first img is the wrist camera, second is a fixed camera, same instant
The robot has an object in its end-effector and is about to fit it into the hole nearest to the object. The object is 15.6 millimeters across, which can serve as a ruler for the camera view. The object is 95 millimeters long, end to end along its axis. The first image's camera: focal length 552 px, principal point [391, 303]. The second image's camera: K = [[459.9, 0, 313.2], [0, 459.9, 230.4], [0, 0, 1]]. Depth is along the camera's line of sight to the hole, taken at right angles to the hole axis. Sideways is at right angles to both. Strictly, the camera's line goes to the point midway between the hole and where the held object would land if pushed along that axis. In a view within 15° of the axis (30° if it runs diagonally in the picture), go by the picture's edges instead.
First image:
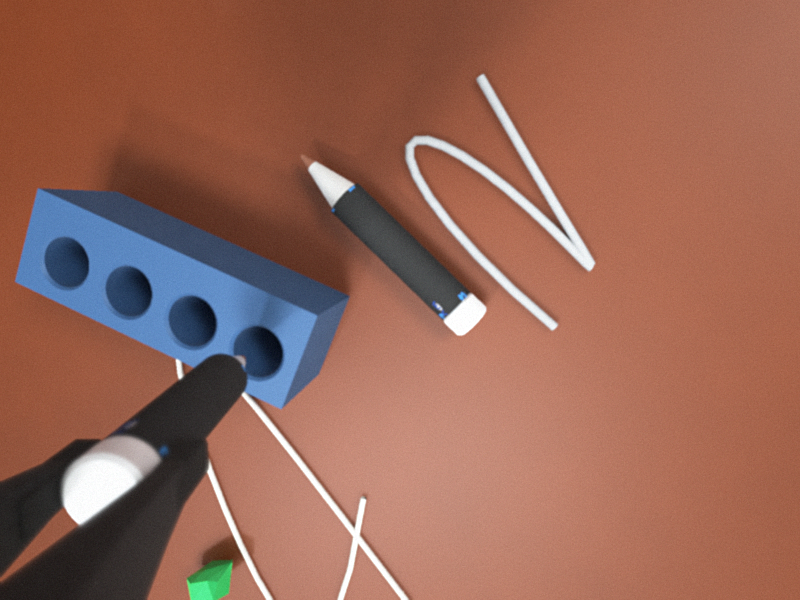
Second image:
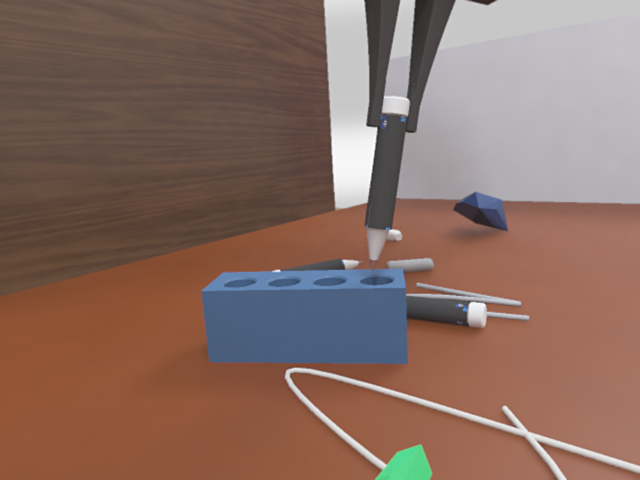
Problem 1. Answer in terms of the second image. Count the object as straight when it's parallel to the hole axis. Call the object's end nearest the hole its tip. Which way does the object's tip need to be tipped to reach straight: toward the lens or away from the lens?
Away from the lens, by 4°.
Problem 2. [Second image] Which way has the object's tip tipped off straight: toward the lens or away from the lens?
Toward the lens, by 4°.
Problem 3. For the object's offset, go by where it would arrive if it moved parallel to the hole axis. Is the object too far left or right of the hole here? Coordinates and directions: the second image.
left
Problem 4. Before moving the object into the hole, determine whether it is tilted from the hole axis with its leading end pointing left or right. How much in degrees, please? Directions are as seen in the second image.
10° left
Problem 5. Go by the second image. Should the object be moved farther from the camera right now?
Yes
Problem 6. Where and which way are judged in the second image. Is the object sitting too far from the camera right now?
No
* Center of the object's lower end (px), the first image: [243, 357]
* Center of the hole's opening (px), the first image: [256, 352]
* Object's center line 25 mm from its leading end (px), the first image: [221, 379]
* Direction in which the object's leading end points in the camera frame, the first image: [0.00, -0.16, 0.99]
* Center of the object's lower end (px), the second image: [372, 269]
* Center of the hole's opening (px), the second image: [376, 279]
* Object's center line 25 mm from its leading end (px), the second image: [378, 226]
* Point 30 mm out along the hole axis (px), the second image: [374, 228]
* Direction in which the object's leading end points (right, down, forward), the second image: [-0.12, 0.98, 0.13]
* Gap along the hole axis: 6.3 mm
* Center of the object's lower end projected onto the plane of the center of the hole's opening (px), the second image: [372, 280]
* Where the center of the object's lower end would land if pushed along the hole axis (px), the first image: [250, 353]
